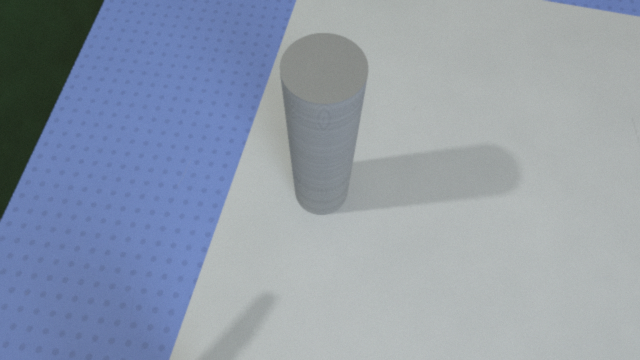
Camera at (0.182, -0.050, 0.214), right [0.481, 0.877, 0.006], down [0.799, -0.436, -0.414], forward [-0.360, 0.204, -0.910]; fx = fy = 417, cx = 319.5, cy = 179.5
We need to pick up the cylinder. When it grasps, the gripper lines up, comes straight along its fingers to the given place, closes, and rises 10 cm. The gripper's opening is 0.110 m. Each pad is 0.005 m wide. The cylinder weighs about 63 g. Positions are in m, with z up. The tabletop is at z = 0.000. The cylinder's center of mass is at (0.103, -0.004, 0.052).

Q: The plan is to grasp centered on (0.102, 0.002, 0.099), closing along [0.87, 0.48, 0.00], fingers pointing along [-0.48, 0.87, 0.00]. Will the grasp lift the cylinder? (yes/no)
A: yes
